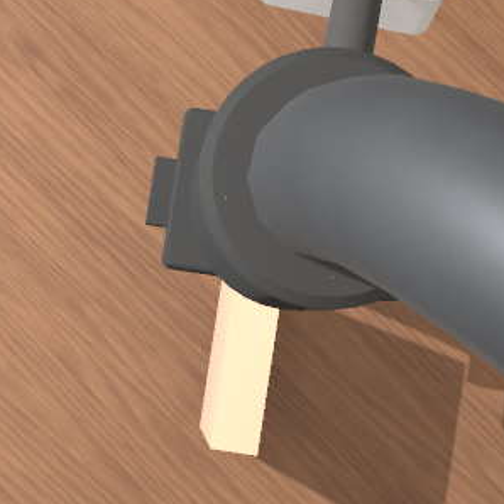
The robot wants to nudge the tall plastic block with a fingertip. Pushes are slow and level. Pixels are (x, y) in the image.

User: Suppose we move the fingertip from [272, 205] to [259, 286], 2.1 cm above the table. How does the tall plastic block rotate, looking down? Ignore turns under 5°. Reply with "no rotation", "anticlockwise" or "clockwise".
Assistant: no rotation
